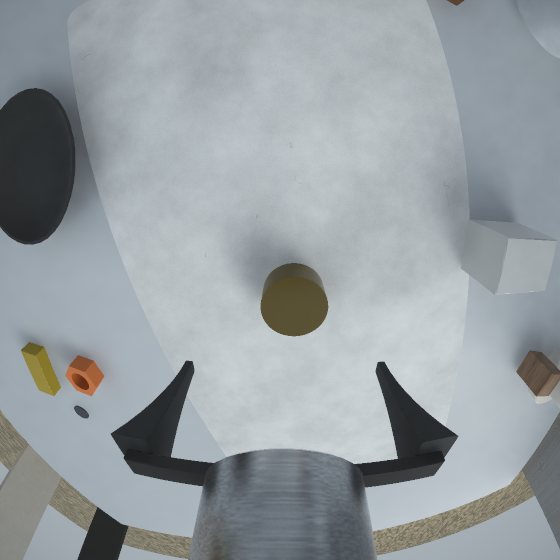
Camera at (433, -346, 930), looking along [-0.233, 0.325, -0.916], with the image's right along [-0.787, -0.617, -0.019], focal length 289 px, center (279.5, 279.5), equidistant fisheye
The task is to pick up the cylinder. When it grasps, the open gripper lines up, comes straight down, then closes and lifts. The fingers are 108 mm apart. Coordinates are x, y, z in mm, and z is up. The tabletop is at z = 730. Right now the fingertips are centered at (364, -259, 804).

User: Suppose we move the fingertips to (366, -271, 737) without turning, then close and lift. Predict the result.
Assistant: It's held firmly, and lifts cleanly.

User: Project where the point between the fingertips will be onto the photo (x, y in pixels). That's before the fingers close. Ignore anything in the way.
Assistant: (293, 300)

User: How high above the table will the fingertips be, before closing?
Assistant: 7 mm

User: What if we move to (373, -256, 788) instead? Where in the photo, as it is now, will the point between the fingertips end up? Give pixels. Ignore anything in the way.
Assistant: (270, 349)

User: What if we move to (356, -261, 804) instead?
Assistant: (297, 373)

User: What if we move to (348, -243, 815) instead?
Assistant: (288, 409)

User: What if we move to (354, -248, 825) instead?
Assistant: (286, 413)
